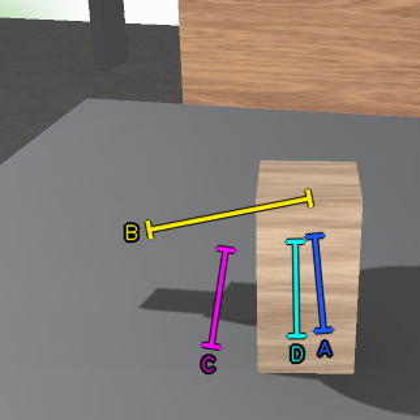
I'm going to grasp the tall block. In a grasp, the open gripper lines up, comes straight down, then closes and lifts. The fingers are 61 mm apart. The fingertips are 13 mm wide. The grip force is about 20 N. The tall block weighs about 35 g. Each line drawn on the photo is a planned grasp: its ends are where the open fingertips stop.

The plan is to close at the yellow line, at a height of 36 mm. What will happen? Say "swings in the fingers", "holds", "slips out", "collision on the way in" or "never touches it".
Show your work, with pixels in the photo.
Open fingertips: (149, 229) and (309, 198)
Way in: clear.
Between the pads: nothing. They close 10 mm to the side of it.
Answer: never touches it
